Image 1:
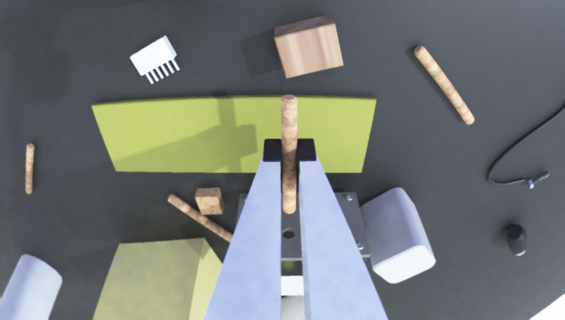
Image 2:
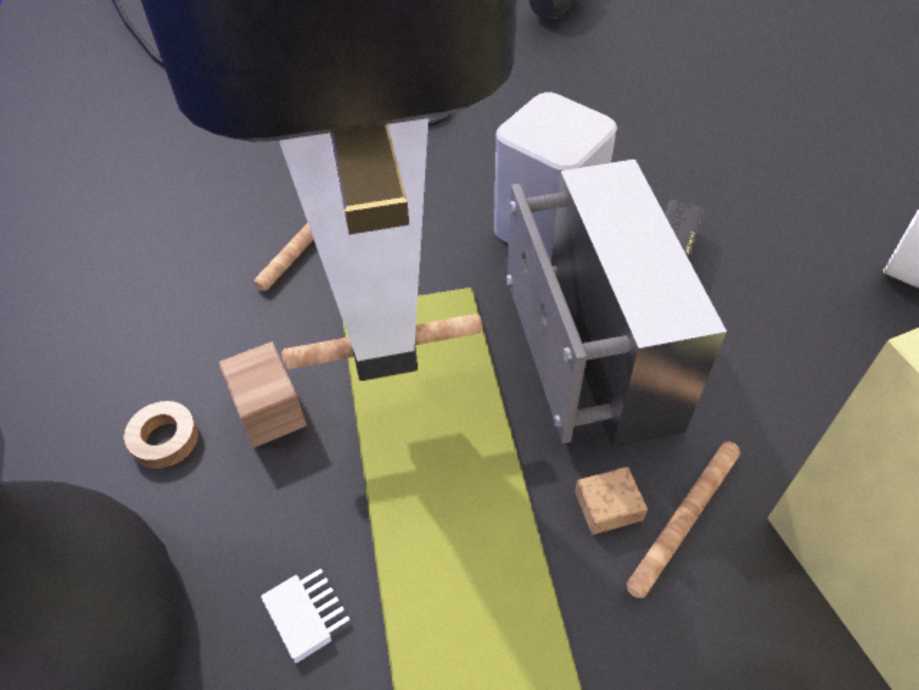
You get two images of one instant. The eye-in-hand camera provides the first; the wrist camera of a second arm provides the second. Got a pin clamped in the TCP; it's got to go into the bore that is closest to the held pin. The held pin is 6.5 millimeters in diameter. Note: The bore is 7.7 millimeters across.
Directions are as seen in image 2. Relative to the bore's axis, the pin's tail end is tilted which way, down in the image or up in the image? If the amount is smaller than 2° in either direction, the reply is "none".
none
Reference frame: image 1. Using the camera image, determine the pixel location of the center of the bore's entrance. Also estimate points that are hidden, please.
(288, 233)
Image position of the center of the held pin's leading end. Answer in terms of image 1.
(289, 210)
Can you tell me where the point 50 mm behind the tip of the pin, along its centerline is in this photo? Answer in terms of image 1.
(289, 127)
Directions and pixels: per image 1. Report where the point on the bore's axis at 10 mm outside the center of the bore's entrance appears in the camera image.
(288, 222)
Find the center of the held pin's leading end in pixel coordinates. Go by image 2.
(480, 323)
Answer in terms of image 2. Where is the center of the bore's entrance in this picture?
(543, 314)
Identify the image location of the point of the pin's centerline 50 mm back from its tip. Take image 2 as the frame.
(326, 351)
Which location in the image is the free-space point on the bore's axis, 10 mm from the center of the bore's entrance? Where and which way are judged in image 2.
(513, 319)
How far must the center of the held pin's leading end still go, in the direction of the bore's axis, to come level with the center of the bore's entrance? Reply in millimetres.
21 mm
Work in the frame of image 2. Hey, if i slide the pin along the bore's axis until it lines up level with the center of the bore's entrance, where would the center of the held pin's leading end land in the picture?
(543, 311)
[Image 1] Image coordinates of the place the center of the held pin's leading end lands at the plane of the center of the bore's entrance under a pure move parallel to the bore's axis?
(289, 234)
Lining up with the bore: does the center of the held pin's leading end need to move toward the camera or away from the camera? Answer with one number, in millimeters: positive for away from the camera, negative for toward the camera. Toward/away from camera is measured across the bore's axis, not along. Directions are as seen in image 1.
1
